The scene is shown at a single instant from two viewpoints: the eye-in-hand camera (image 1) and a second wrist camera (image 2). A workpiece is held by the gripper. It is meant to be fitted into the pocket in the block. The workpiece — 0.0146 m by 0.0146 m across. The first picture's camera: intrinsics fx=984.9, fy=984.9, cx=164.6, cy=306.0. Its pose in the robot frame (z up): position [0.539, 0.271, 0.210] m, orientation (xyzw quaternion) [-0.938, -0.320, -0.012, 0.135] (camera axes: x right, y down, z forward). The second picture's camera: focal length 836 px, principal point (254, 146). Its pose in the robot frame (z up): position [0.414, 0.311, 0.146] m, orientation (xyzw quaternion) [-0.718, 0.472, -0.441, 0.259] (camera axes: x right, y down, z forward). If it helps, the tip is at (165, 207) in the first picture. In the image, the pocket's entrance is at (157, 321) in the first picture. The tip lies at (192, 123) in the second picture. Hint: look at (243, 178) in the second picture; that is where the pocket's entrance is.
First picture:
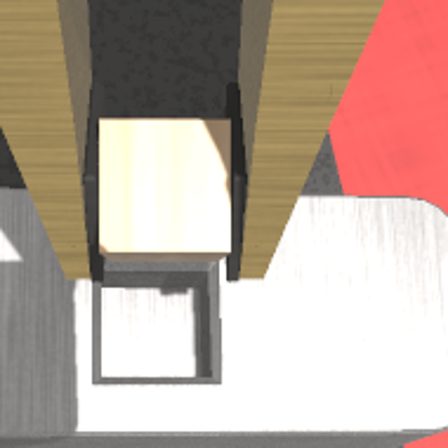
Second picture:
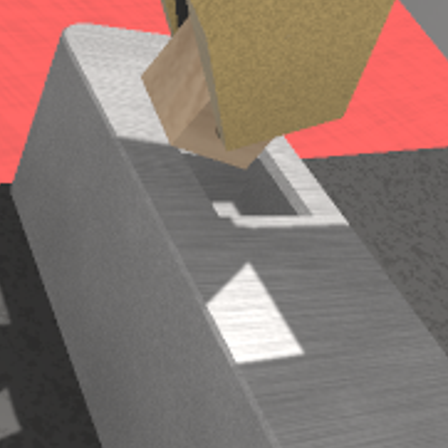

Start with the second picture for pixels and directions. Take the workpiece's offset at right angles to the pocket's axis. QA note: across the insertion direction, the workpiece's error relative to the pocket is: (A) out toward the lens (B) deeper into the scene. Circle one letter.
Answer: A
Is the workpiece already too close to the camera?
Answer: Yes
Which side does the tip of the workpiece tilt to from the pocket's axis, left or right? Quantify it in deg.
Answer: left, 15.2 degrees
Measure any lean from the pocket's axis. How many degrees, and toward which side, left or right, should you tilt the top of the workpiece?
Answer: 15.2 degrees, left
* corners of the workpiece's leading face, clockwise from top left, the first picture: (110, 153), (219, 153), (219, 261), (110, 261)
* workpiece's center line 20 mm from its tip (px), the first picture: (165, 190)
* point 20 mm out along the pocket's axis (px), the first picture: (173, 283)
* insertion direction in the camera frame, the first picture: [-0.11, 0.24, 0.96]
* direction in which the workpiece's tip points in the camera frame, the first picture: [0.00, 0.00, 1.00]
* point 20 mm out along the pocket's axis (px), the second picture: (294, 76)
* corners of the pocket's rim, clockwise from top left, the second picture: (184, 146), (261, 151), (303, 211), (222, 210)
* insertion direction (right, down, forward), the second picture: [-0.39, 0.79, 0.48]
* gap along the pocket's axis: 10 mm
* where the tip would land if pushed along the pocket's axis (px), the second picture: (170, 174)
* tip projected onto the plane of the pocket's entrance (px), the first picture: (157, 230)
